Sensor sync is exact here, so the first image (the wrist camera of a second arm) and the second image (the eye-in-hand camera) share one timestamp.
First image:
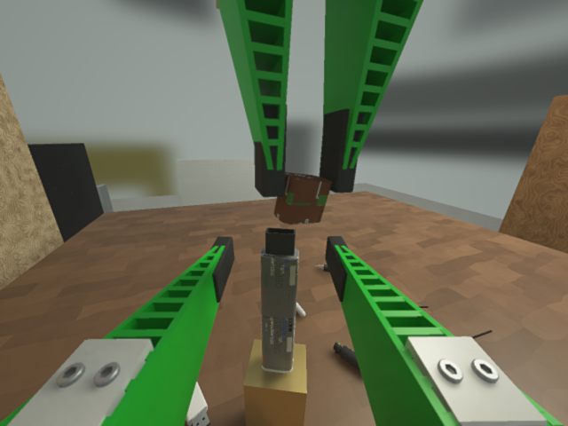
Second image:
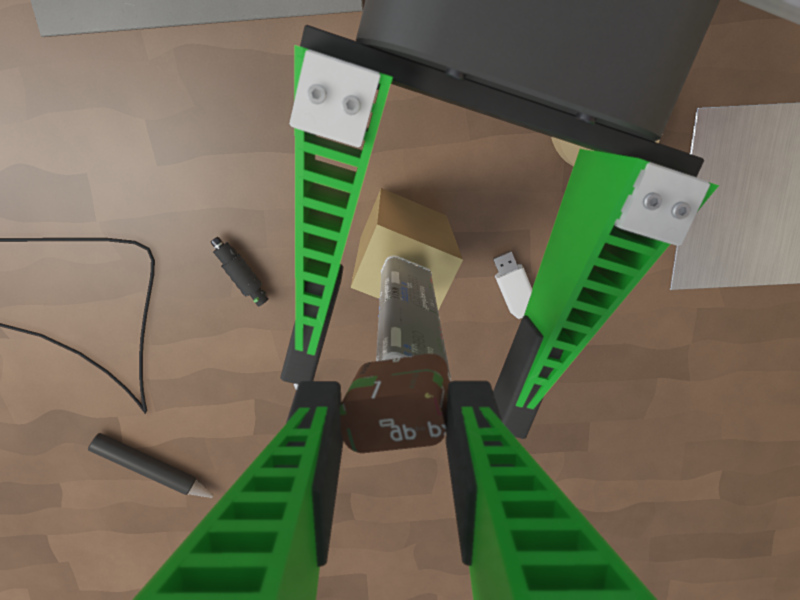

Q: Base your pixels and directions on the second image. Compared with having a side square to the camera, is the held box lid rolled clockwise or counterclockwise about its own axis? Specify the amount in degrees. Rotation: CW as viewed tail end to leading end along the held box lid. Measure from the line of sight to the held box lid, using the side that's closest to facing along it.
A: counterclockwise, 29°
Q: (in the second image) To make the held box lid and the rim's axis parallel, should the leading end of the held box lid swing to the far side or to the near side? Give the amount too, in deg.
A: near side, 4°
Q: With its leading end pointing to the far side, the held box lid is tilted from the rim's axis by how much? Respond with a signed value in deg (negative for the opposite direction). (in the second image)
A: +4
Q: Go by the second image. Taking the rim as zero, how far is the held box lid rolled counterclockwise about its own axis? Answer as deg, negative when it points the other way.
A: +36
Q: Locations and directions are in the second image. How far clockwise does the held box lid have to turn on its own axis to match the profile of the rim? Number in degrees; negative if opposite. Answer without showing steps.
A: +36
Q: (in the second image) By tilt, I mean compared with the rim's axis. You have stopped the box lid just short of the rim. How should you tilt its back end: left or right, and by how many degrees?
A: Right, 9°
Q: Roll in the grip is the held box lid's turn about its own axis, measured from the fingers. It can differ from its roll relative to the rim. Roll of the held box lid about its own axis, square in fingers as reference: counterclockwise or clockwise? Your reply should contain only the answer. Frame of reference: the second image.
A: counterclockwise
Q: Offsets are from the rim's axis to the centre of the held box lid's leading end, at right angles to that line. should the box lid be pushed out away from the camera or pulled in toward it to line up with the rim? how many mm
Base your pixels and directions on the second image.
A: pushed out away from the camera, 15.9 mm
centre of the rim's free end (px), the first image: [280, 230]
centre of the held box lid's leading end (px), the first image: [297, 217]
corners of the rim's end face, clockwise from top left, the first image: [267, 227], [295, 229], [295, 234], [264, 232]
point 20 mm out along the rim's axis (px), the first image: [281, 197]
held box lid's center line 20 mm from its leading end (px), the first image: [307, 177]
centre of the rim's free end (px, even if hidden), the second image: [414, 403]
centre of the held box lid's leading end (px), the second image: [404, 381]
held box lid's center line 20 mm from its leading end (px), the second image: [390, 423]
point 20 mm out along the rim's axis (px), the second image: [417, 448]
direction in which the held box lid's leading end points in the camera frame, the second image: [0.15, -0.32, 0.94]
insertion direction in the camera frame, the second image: [-0.01, -0.38, 0.92]
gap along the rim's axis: 13.8 mm
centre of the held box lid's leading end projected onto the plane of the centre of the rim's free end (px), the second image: [403, 354]
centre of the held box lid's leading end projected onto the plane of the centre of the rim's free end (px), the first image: [296, 243]
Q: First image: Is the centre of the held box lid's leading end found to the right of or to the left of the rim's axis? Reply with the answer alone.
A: right
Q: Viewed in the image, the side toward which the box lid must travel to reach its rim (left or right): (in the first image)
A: Left
